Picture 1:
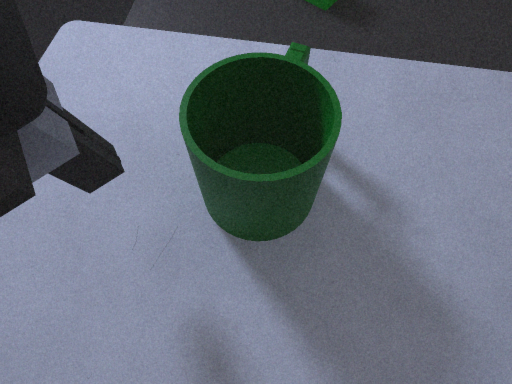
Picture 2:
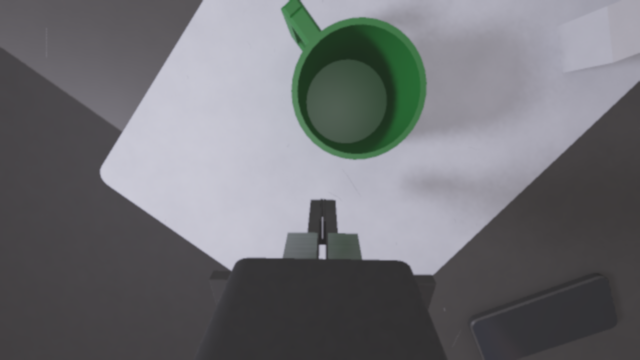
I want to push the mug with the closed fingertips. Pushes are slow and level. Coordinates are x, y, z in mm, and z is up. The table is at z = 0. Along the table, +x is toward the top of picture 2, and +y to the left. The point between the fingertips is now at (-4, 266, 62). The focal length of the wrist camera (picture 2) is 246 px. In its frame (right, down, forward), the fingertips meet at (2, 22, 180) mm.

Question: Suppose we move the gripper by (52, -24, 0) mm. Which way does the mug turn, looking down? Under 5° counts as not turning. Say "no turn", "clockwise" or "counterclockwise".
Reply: counterclockwise

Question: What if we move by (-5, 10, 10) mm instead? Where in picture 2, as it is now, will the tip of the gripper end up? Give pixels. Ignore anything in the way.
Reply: (308, 221)

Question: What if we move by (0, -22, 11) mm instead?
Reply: (354, 215)

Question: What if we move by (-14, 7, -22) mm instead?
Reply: (314, 216)
